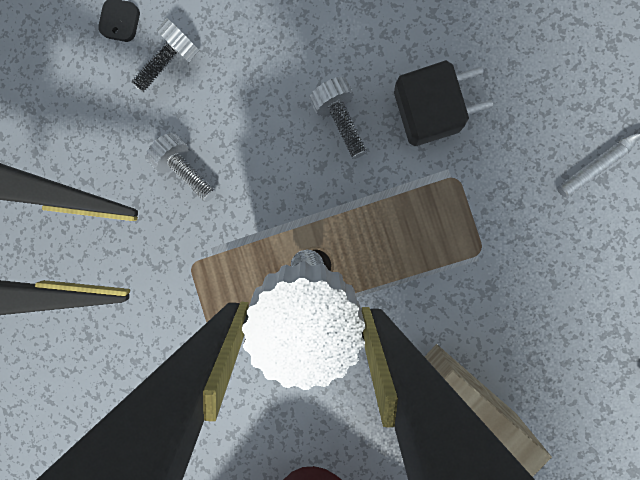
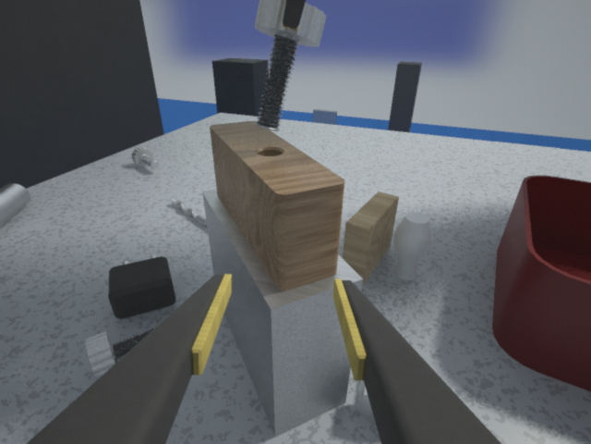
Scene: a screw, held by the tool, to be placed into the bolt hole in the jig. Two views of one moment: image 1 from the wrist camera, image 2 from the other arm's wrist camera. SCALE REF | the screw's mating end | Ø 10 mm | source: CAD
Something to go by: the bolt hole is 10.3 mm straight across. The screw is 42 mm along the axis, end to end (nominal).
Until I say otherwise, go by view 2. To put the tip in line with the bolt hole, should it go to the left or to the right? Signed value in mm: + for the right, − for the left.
0.8

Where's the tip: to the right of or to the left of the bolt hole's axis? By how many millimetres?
0.8 mm left

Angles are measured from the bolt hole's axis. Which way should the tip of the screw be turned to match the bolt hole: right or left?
Right

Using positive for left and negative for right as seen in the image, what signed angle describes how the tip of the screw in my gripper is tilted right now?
15°

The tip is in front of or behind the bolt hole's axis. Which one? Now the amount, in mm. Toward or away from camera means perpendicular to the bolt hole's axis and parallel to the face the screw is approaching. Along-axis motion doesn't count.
1.0 mm in front

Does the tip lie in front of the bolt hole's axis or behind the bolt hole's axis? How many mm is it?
1.0 mm in front

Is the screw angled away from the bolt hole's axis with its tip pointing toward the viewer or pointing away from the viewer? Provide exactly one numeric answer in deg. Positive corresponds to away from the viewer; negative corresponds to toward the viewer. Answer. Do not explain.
-9

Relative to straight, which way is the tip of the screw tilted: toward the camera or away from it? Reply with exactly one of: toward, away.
toward
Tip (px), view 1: [307, 265]
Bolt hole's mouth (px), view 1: [314, 265]
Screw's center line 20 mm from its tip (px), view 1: [306, 291]
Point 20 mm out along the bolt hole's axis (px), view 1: [304, 270]
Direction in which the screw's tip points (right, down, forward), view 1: [-0.01, -0.27, 0.96]
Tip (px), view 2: [267, 128]
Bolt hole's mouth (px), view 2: [269, 151]
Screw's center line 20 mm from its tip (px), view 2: [278, 74]
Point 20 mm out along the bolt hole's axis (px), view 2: [268, 100]
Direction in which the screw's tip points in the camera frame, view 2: [-0.25, 0.91, 0.33]
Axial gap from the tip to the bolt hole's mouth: 9.8 mm
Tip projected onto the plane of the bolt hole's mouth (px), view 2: [267, 152]
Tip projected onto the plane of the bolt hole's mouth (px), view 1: [312, 262]

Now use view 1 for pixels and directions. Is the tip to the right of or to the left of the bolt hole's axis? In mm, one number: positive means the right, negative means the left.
-0.9
